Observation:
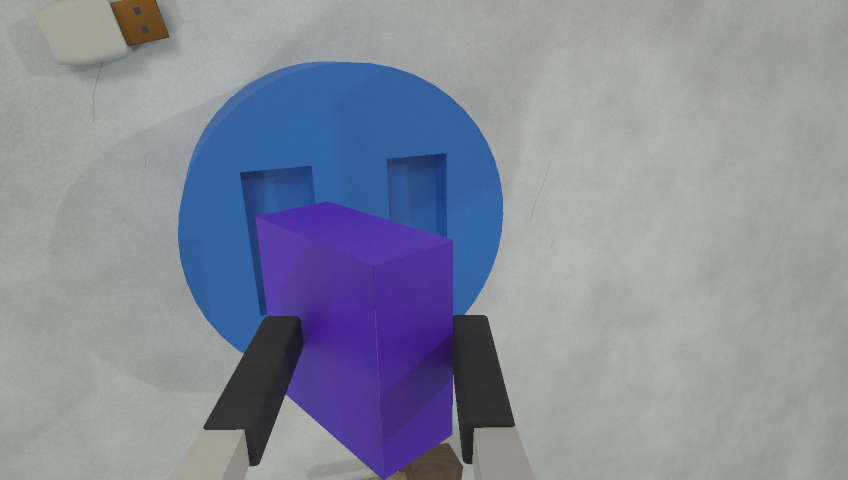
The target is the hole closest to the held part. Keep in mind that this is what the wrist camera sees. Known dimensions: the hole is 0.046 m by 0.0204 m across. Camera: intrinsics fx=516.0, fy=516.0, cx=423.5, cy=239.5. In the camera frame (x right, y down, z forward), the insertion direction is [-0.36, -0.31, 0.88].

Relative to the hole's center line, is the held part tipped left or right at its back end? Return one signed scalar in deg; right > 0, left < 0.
+21.2
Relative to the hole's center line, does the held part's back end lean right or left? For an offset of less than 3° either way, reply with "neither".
Right
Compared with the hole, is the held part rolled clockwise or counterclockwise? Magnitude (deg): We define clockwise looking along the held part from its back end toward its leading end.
Clockwise, 1.1°
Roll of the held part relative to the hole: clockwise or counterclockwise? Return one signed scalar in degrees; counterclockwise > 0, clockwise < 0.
-1.1
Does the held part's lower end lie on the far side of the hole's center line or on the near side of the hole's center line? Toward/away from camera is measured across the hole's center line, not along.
Far side
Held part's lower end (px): (301, 294)
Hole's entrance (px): (285, 242)
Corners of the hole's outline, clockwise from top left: (239, 172), (311, 165), (324, 304), (260, 315)
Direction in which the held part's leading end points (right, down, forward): [-0.68, -0.22, 0.70]
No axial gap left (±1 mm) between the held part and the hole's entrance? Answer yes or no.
No
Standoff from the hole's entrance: 32.5 mm
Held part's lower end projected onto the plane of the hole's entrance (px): (285, 251)
